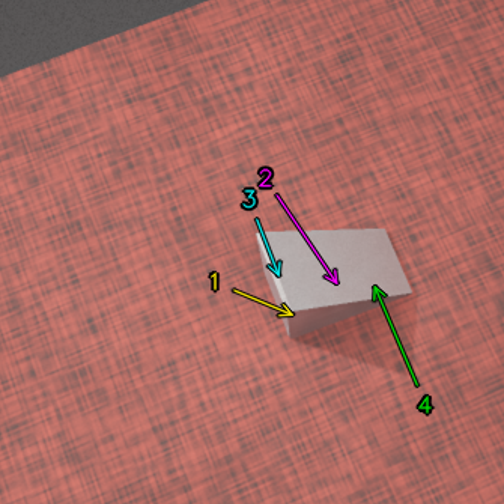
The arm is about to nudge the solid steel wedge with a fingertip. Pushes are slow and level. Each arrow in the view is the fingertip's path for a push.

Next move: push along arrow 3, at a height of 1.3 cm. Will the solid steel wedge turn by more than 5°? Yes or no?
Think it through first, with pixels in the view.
The push goes from [256, 219] to [278, 275].
In the view, it goes mostly down.
The center of mass is at [321, 279].
The push's line passes left of the center of mass.
Pushing down, left of the center of mass, turns it counterclockwise.
Answer: Yes
